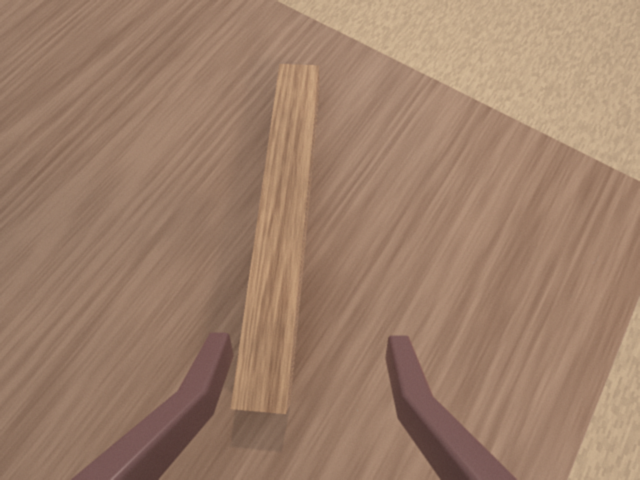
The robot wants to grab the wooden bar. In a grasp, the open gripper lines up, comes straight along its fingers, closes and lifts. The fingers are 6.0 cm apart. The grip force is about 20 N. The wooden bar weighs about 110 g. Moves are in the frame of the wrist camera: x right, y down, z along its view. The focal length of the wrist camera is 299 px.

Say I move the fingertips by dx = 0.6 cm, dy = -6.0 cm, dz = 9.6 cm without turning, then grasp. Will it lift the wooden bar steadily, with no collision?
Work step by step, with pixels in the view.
Open fingertips: [279, 213] and [364, 213]
Their height above the table: 1.2 cm
Way in: a finger hits the wooden bar at [265, 236].
Answer: No.

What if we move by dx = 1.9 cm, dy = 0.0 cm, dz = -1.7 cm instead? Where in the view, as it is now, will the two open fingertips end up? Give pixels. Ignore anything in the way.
[272, 364] and [455, 367]

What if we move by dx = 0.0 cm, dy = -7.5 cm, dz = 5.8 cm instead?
[261, 182] and [364, 182]

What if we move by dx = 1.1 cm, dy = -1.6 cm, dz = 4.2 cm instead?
[276, 287] and [389, 289]
